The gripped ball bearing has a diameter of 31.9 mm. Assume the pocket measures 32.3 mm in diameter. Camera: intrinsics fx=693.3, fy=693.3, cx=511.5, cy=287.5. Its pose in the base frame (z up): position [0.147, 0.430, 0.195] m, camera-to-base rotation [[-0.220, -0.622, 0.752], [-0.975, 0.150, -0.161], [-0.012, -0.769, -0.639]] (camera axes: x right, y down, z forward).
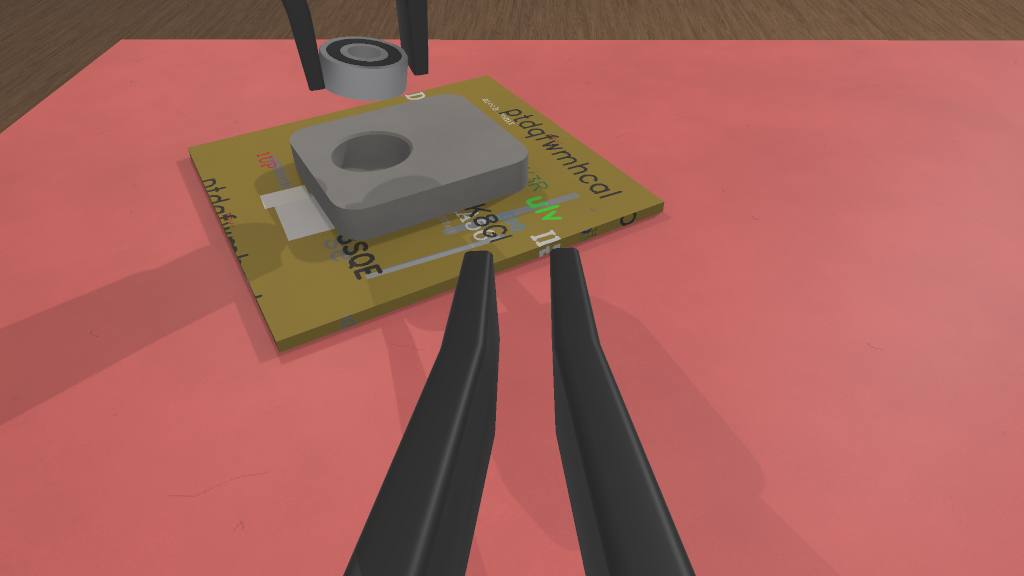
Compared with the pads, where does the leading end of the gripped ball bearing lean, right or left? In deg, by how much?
9 degrees left
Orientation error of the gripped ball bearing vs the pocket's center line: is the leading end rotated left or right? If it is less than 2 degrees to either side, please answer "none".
left
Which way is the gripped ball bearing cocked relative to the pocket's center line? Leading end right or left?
left
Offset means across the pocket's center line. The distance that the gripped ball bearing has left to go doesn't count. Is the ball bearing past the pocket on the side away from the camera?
No
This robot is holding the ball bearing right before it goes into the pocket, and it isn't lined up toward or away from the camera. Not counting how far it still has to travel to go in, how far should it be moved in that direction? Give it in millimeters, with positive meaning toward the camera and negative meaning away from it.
-5 mm
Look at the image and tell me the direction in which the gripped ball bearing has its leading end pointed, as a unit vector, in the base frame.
[0.01, 0.16, -0.99]
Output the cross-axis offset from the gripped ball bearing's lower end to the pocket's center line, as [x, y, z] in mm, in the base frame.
[5.3, 1.5, 0.0]
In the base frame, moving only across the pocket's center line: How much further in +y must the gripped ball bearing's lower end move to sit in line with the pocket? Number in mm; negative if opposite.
1
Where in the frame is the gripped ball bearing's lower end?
(363, 82)
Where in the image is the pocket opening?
(370, 150)
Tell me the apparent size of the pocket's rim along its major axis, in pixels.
80
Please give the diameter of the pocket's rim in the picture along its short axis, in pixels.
37
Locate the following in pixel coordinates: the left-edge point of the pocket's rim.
(330, 155)
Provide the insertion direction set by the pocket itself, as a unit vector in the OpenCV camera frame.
[0.01, 0.77, 0.64]
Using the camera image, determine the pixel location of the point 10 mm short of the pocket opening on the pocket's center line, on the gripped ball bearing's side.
(367, 128)
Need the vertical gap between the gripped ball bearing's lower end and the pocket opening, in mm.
31
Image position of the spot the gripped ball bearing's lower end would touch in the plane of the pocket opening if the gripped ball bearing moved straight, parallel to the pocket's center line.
(375, 156)
